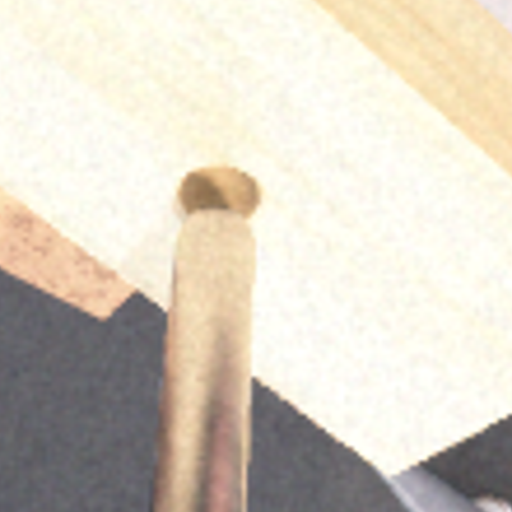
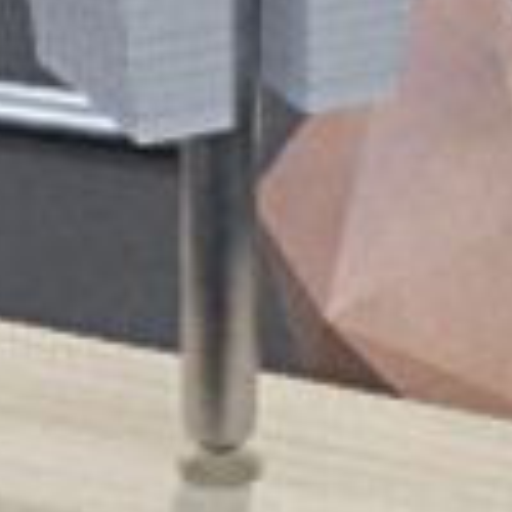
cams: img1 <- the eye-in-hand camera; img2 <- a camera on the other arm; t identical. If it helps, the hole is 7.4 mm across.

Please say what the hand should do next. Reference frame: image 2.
It's lined up and straight, so push it straight in.
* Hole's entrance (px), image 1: (218, 201)
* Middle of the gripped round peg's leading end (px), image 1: (217, 217)
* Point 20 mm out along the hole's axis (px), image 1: (202, 402)
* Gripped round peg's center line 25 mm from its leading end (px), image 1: (199, 479)
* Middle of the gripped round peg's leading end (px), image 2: (220, 449)
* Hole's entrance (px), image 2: (220, 466)
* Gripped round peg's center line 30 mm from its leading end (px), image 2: (220, 149)
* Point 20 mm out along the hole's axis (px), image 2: (220, 272)
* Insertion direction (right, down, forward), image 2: [-0.02, 0.87, 0.49]
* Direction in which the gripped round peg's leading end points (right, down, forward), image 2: [-0.02, 0.88, 0.47]
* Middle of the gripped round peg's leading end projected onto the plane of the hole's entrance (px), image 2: (220, 466)
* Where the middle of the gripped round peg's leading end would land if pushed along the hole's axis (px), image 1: (218, 201)
